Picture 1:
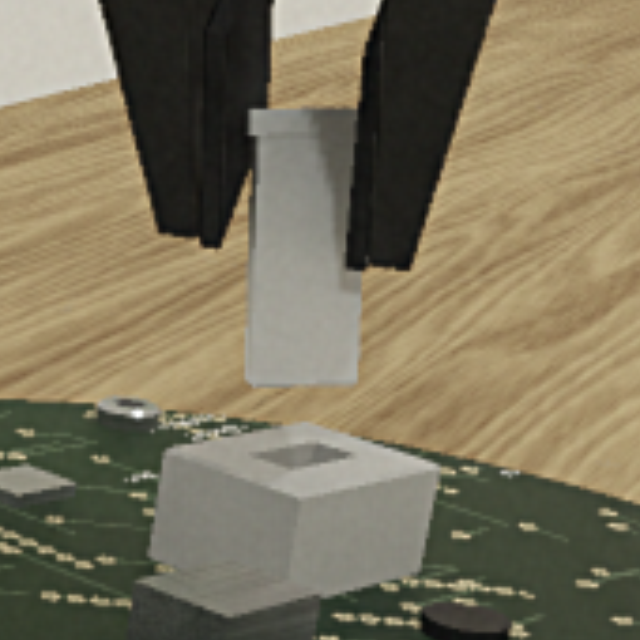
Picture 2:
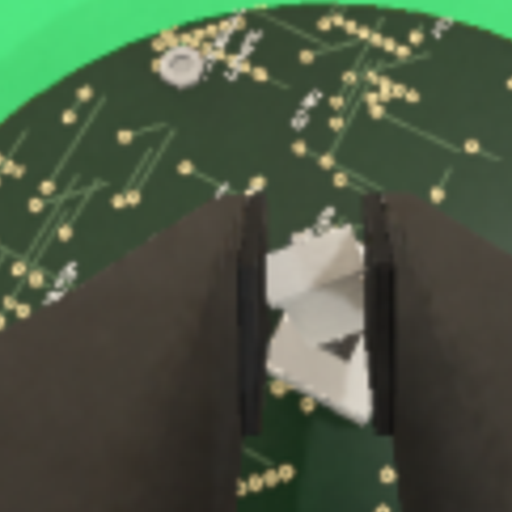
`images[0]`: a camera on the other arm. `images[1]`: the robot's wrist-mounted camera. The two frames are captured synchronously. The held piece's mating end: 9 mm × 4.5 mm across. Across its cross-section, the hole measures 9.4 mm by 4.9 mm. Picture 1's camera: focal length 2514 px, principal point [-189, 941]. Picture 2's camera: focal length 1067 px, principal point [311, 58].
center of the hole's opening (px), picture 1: [303, 455]
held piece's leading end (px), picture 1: [300, 384]
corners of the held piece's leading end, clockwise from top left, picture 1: [244, 382], [348, 380], [357, 385], [250, 388]
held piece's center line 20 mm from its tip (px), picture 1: [308, 140]
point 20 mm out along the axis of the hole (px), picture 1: [344, 221]
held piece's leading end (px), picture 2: [339, 319]
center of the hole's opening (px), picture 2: [348, 320]
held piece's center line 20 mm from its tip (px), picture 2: [313, 271]
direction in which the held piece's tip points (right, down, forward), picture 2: [0.16, 0.47, 0.87]
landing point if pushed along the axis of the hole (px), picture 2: [338, 326]
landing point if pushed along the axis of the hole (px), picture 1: [288, 454]
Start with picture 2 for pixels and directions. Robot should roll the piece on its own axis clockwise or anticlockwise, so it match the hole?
anticlockwise
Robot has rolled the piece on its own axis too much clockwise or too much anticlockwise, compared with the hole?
clockwise
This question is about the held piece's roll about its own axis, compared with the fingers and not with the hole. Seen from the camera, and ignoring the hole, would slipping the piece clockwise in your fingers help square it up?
Yes
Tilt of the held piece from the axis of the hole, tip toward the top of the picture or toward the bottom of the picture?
down
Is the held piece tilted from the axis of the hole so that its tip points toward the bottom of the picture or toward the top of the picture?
down
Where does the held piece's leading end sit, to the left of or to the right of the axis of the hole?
left
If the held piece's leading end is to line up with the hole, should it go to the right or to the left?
right
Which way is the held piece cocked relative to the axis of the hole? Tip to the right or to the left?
right
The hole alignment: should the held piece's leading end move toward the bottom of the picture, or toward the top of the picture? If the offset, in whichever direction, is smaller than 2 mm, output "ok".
ok
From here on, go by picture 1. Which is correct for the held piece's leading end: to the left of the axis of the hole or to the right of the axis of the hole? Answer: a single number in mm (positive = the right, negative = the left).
-1
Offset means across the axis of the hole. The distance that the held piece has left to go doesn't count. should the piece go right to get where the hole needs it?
yes
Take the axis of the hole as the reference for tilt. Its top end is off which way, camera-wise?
Away from the camera.
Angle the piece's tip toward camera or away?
away
